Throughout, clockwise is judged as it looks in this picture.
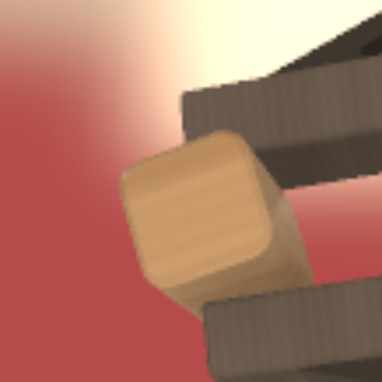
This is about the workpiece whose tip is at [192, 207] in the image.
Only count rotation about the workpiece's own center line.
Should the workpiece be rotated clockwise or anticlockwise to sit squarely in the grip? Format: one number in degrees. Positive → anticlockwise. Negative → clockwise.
-10
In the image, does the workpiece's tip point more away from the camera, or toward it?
toward
